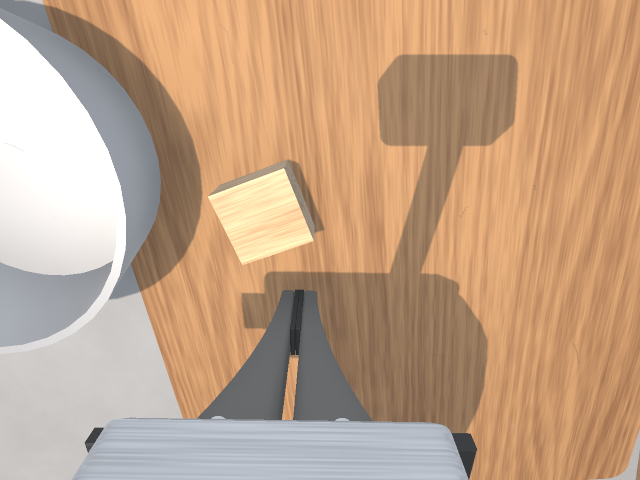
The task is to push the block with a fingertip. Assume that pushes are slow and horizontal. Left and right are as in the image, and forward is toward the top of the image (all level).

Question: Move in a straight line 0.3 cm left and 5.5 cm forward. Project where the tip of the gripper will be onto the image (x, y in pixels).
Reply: (290, 200)

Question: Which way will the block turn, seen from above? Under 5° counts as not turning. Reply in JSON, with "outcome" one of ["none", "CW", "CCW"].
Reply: {"outcome": "CCW"}

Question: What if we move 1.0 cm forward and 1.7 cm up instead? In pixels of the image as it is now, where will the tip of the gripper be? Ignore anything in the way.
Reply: (297, 303)

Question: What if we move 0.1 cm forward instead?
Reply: (299, 299)

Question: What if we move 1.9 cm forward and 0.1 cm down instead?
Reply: (298, 267)
